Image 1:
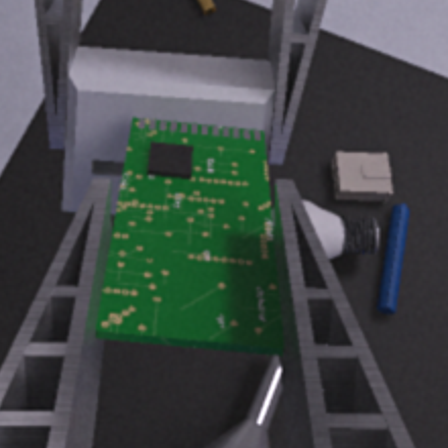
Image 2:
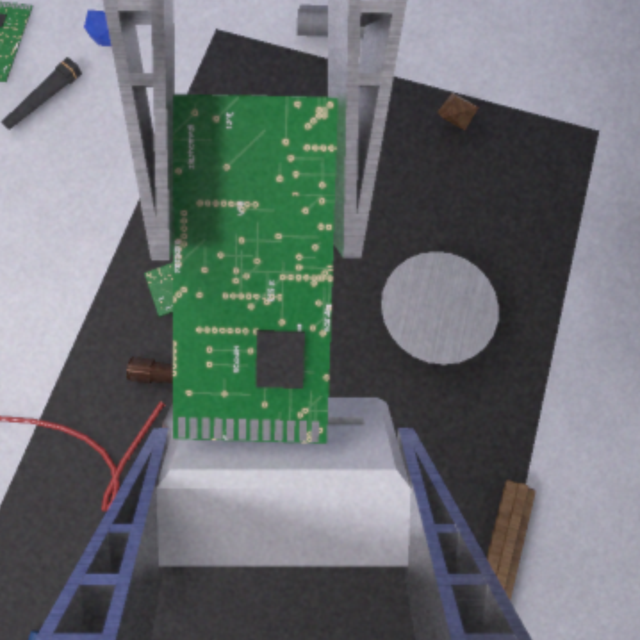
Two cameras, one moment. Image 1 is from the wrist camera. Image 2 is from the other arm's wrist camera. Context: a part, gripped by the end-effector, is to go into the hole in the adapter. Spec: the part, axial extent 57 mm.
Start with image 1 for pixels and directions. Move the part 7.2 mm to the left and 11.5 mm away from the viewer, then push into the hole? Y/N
Yes. It's already straight, so go ahead.

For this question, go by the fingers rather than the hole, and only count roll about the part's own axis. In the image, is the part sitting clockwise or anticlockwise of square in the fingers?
clockwise
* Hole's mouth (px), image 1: (159, 171)
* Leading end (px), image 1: (197, 126)
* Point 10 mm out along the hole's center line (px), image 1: (157, 200)
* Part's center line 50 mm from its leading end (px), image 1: (190, 308)
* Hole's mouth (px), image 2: (289, 421)
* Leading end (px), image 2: (250, 439)
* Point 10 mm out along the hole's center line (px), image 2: (289, 369)
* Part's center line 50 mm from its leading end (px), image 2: (255, 139)
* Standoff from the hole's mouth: 2.7 mm
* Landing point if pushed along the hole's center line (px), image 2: (250, 455)
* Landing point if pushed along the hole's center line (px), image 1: (197, 120)
